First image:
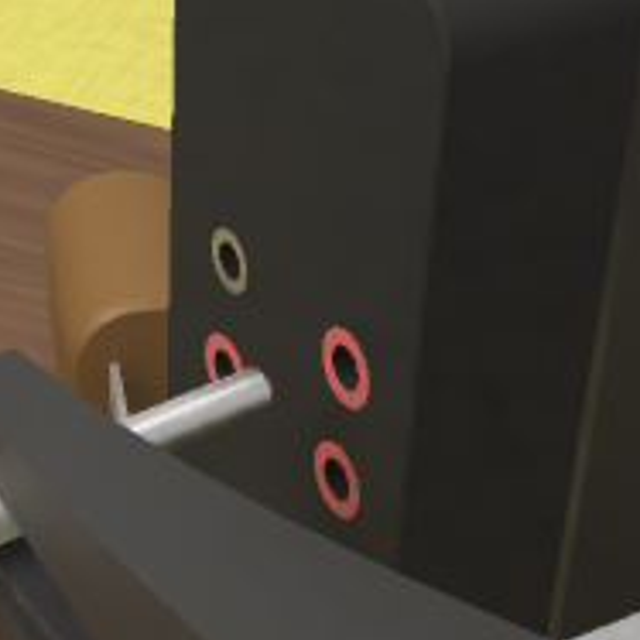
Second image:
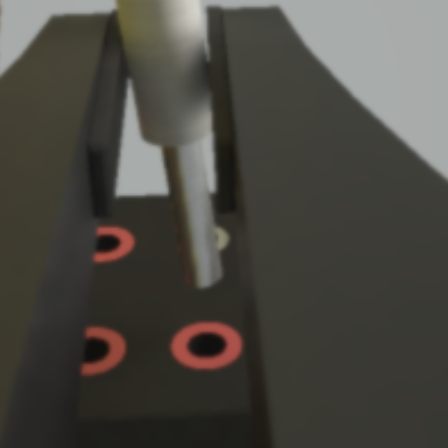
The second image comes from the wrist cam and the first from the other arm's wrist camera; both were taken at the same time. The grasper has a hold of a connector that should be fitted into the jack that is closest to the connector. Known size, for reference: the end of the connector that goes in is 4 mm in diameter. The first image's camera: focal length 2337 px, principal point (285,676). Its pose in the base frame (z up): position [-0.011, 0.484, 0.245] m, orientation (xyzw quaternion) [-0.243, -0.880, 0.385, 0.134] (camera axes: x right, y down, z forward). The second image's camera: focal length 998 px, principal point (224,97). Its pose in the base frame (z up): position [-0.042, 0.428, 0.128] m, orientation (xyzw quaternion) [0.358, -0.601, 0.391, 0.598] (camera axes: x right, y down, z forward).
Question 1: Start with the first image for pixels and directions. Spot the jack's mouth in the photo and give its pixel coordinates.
(345,368)

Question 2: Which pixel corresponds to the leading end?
(265,386)

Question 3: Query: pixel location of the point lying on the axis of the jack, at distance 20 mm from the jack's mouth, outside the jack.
(148,431)

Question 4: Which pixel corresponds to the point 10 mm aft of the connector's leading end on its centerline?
(166,427)

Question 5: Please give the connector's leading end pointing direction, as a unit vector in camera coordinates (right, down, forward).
[0.85, -0.40, 0.36]

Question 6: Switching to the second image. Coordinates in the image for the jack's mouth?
(206,345)

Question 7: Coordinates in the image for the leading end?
(203,280)

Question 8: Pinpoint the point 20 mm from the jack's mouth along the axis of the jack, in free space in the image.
(199,182)

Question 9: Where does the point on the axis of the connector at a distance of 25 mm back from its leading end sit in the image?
(167,61)

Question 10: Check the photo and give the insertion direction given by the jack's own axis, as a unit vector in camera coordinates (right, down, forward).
[0.03, 0.90, 0.44]

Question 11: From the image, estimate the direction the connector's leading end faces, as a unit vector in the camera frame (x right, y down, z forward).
[0.13, 0.89, 0.44]

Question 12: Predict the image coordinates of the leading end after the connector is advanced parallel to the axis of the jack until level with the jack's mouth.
(206,338)

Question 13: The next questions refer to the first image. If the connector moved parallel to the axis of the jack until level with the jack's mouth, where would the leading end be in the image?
(339,362)

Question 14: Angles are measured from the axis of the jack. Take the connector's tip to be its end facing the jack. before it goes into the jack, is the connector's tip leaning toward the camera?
yes

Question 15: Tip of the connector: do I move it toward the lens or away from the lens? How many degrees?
Away from the lens, 4°

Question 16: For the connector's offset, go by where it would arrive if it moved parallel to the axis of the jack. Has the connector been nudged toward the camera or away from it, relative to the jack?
Away from it

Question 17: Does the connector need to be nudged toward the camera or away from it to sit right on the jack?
Toward it

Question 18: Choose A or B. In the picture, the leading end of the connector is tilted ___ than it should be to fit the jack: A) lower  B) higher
B

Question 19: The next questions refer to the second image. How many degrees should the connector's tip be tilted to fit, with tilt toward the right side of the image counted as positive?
-6°
